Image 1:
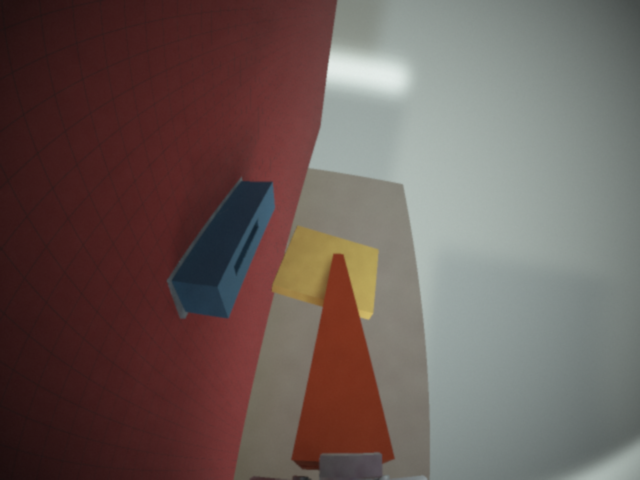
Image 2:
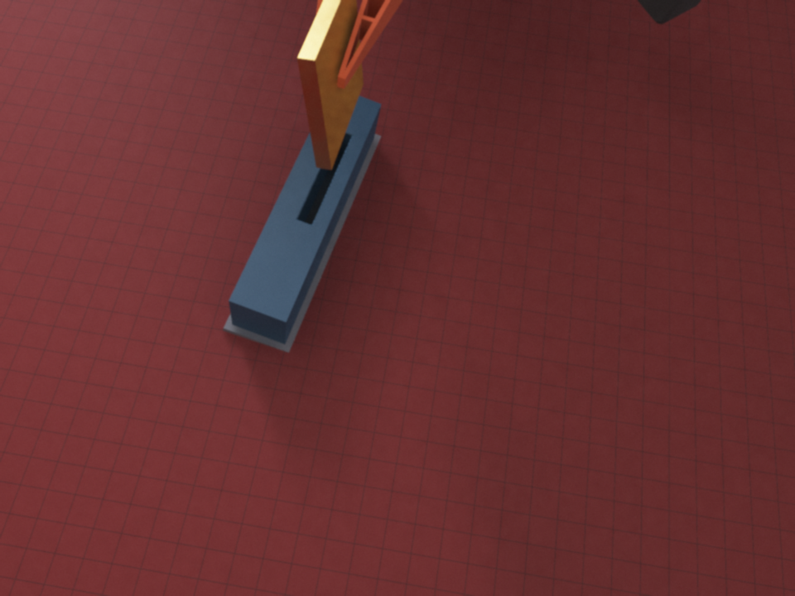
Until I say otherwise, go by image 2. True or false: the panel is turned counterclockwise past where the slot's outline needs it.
True
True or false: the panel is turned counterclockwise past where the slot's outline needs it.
True
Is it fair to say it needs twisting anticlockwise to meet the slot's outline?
No
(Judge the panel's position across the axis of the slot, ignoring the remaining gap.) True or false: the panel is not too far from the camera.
False
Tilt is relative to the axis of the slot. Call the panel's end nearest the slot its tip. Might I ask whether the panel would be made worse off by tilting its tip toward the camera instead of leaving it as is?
Yes
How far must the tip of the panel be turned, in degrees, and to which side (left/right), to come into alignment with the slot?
11 degrees, left
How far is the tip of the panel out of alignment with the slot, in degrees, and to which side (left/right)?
11 degrees, right
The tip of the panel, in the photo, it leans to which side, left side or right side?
right
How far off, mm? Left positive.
-3 mm
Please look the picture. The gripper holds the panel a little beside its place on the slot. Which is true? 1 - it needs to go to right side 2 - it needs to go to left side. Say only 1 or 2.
2
